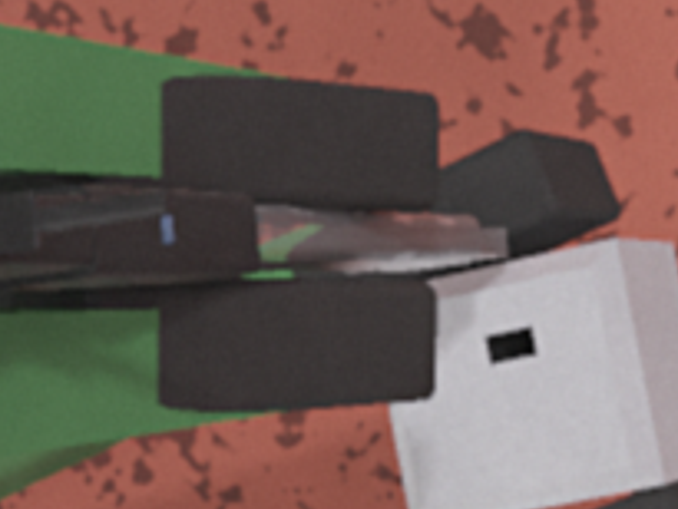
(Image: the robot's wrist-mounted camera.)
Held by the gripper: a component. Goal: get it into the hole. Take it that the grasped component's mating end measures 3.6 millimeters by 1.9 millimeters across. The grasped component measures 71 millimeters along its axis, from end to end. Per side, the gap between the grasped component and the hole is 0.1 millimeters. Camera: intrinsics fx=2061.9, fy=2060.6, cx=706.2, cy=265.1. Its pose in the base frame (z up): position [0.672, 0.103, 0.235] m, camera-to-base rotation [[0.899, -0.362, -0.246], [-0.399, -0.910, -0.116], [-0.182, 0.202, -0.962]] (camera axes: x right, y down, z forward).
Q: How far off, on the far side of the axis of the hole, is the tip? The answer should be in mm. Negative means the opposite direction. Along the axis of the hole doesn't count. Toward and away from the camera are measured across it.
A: 1.6

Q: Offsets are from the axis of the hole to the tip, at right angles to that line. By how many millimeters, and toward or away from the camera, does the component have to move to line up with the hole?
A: 1.6 mm toward the camera.

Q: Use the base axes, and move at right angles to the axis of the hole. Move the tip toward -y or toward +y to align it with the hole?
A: -y

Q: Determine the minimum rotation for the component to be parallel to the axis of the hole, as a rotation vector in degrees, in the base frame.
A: [-1, 0, 0]

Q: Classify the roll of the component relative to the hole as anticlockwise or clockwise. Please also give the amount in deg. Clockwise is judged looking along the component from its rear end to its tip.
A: 5.1° clockwise

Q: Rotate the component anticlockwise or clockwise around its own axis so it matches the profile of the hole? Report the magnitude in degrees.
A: 5.1° anticlockwise

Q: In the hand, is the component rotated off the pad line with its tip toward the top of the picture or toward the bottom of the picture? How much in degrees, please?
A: 0.0°

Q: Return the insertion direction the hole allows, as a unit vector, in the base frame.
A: [0.00, -0.23, -0.97]

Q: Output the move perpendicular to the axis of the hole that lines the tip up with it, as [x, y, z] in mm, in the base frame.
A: [-1.1, -7.1, 1.7]

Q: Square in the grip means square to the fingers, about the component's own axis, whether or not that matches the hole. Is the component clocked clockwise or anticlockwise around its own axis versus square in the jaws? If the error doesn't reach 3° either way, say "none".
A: Anticlockwise

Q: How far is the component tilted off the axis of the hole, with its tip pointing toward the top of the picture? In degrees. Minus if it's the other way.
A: 0.9
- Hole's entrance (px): (511, 345)
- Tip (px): (484, 244)
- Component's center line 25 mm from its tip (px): (330, 242)
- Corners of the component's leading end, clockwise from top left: (459, 234), (506, 228), (509, 255), (462, 261)
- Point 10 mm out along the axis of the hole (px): (457, 349)
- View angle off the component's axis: 21.5°
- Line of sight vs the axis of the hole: 21.0°
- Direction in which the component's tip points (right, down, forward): [0.26, 0.00, 0.96]
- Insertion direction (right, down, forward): [0.27, 0.01, 0.96]
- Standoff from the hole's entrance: 1.0 mm
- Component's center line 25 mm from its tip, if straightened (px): (328, 236)
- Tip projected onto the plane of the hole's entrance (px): (489, 245)
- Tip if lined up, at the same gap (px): (505, 345)
